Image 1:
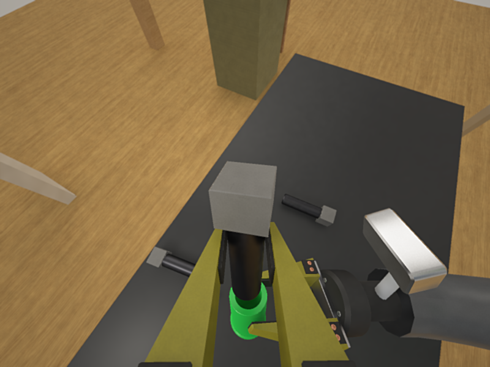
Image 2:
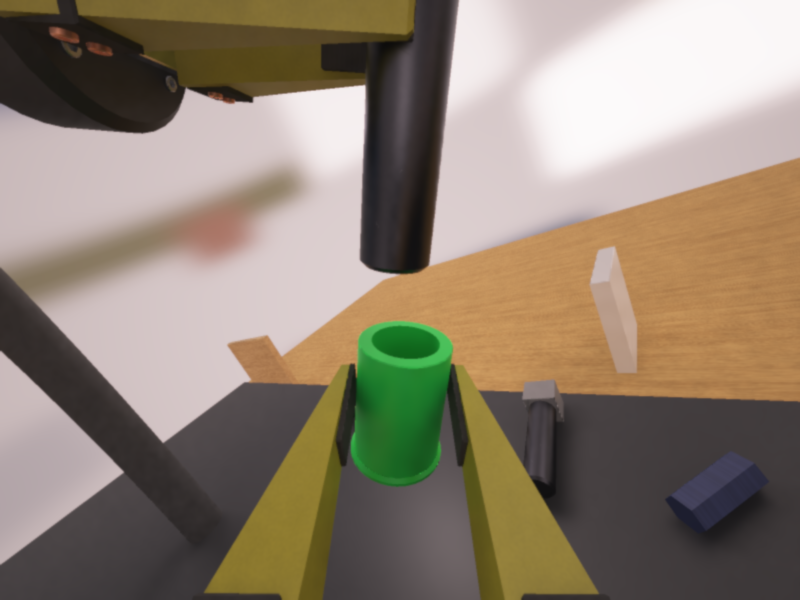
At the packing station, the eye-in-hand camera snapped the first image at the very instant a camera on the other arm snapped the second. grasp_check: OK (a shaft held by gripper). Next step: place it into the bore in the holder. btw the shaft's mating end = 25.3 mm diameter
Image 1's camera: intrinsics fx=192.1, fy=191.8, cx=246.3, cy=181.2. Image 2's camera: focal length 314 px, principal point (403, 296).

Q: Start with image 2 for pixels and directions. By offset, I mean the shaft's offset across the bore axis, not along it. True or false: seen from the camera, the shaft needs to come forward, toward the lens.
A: True
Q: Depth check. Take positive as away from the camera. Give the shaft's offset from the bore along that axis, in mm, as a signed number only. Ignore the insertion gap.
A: +2.2
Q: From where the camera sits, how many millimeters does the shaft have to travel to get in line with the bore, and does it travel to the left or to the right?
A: 6.7 mm, to the right
